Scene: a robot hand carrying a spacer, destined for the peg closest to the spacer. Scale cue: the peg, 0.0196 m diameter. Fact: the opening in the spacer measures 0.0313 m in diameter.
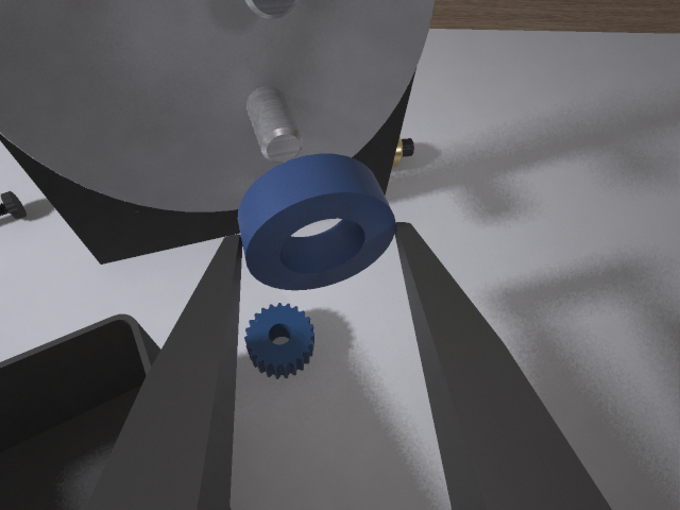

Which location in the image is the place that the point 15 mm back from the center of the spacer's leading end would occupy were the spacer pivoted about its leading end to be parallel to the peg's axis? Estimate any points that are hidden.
(323, 240)

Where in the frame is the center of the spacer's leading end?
(310, 210)

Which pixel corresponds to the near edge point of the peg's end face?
(278, 135)

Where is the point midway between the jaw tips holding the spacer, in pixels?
(318, 231)

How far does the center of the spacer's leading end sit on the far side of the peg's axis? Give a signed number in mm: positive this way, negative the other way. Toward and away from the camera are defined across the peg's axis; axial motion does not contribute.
-5.6

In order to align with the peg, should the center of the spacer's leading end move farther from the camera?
Yes

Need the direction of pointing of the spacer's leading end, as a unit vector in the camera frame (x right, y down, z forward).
[-0.28, -0.79, 0.54]

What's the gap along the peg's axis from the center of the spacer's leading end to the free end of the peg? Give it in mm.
43.1 mm

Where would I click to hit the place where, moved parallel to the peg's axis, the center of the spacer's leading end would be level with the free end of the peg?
(281, 138)

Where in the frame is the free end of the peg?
(283, 148)

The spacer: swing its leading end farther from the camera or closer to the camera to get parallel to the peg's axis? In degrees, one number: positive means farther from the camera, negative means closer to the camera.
-1.9

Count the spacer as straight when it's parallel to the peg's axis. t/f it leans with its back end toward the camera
true

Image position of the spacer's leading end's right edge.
(378, 186)

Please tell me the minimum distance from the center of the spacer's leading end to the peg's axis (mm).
5.6 mm
